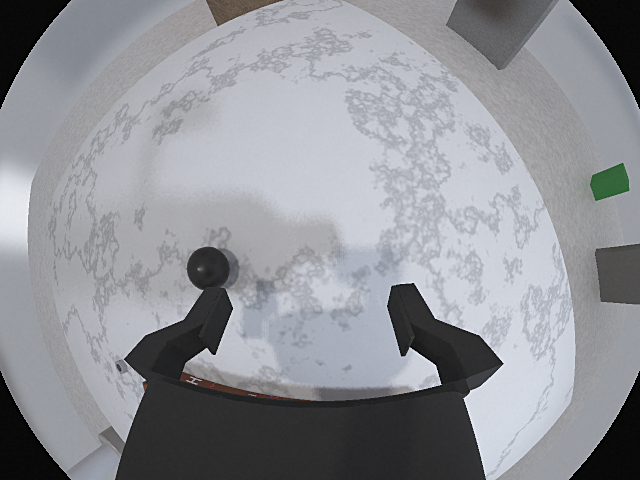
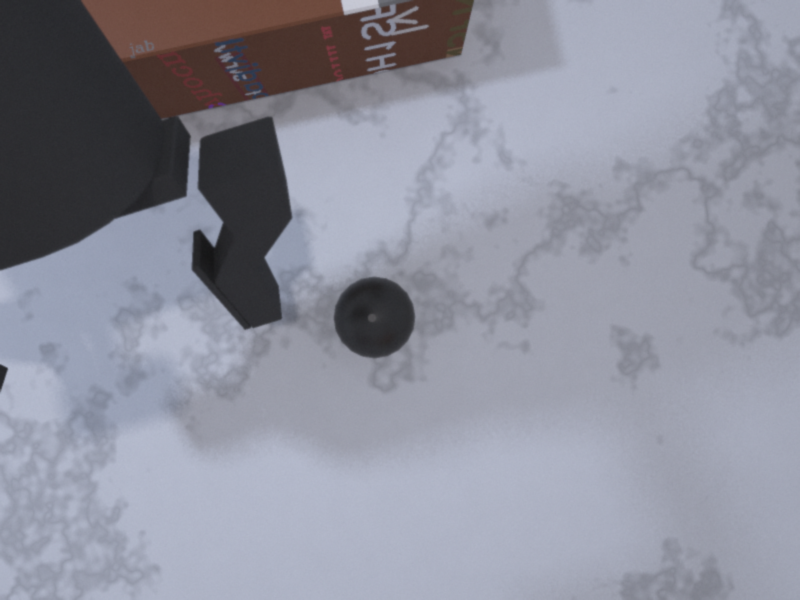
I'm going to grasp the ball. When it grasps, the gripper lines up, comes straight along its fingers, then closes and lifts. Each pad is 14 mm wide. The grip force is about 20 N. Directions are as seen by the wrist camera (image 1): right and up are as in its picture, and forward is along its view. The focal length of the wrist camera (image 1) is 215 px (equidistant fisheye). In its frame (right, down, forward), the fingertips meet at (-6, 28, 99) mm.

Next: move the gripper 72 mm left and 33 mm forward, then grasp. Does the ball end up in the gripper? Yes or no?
No
